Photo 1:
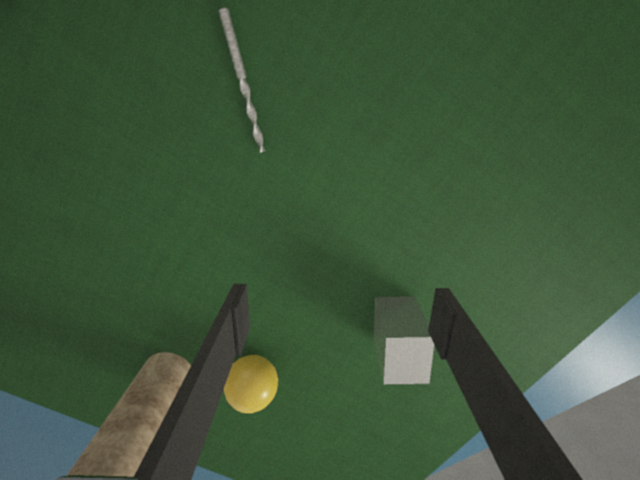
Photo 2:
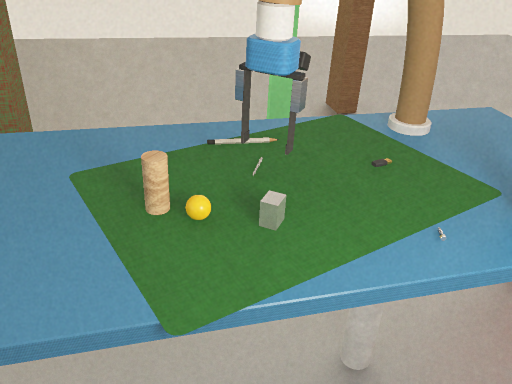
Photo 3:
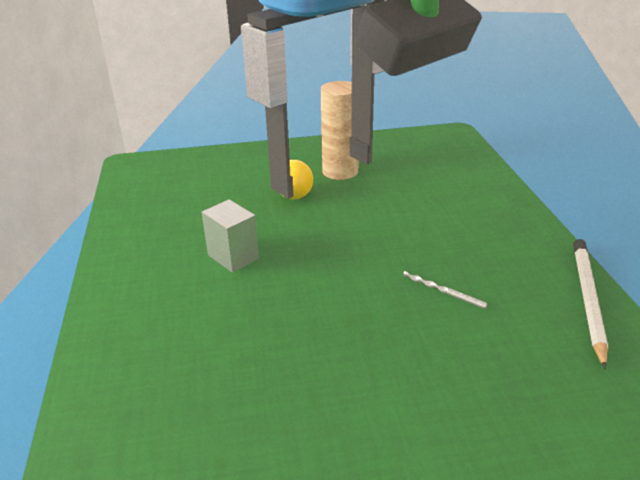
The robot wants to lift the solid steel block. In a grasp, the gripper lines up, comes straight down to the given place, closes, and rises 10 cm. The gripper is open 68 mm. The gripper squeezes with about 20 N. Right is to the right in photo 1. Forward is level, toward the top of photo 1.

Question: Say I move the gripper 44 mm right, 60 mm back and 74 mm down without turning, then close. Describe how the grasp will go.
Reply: It's held firmly, and lifts cleanly.

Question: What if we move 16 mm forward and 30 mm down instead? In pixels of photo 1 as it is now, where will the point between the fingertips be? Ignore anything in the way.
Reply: (337, 238)

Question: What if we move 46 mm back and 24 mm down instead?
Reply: (335, 359)

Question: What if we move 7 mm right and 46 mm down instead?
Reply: (349, 256)

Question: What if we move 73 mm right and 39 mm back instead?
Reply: (512, 389)
